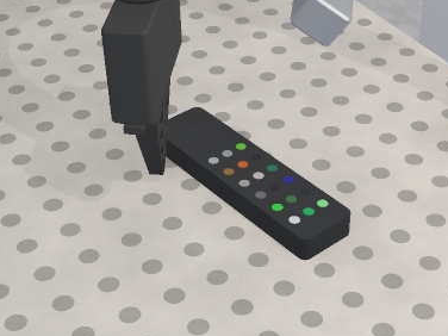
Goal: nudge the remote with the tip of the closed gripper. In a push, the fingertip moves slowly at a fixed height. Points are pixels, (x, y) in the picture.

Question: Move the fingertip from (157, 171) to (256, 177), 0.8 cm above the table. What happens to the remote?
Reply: It slides, and turns clockwise by about 15° (seen from above).
